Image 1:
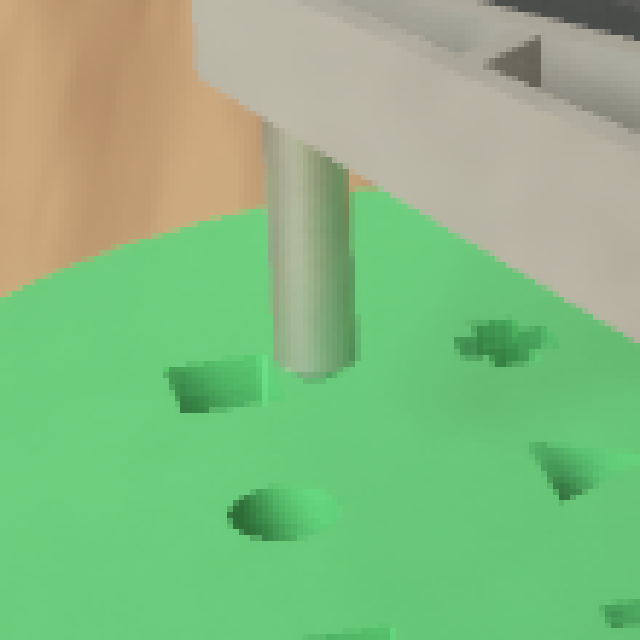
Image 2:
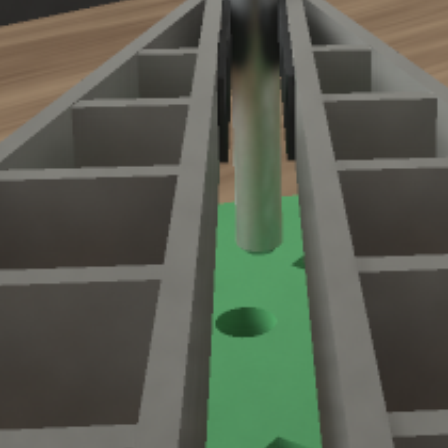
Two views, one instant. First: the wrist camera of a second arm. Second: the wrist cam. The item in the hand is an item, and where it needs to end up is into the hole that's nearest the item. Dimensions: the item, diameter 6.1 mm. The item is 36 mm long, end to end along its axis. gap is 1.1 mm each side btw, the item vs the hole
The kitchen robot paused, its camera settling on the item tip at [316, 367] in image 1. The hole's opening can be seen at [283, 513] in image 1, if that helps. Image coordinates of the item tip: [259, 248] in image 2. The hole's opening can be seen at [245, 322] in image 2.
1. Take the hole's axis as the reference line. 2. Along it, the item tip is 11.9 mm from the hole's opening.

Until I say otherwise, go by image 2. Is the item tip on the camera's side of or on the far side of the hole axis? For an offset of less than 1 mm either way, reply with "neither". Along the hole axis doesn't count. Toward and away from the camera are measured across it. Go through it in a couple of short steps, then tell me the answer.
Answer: Image 2: bottom at [259, 248], hole at [245, 322]
Image 1: bottom at [316, 367], hole at [283, 513]
Let g be the gap along the axis, d the offset away from image 2's camera, and s the offset to the right in image 2
s ≈ 2.1 mm
In image 2 it looks 9.3 mm out along the axis: 0.87 g + 0.49 d = 9.3
In image 1 it looks 3.0 mm across the axis (right is positive): -0.73 d + 0.69 s = 3.0
Solving: g = 11.9 mm, d = -2.1 mm
Answer: camera's side
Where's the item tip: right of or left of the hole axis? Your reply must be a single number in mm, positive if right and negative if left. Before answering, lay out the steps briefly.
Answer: Bottom at [259, 248], hole at [245, 322]
Gap along the axis ≈ 11.9 mm
Pushed straight in, it lands at [261, 329]
Its miss has a component of 15.4 px right
Scale that way ≈ 7.45 px/mm
Offset = 15.4 / 7.45 = 2.1 mm
Answer: 2.1
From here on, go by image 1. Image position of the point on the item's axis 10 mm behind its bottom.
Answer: [310, 243]
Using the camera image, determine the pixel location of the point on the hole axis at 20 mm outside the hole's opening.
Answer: [269, 269]
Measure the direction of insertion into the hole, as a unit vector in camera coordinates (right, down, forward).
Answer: [0.03, 0.90, 0.44]
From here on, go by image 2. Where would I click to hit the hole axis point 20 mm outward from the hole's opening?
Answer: [242, 185]
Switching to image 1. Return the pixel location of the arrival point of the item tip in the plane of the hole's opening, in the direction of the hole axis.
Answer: [324, 510]
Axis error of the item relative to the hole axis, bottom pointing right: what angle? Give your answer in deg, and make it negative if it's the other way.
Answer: 0
